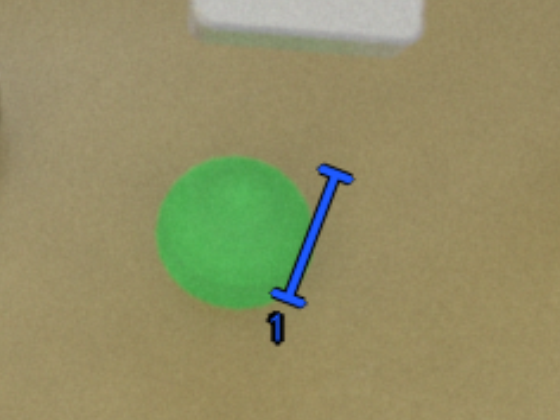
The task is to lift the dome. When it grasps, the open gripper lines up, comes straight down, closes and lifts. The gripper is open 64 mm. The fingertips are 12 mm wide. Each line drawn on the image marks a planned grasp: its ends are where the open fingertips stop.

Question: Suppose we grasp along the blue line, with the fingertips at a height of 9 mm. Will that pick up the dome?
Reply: No.
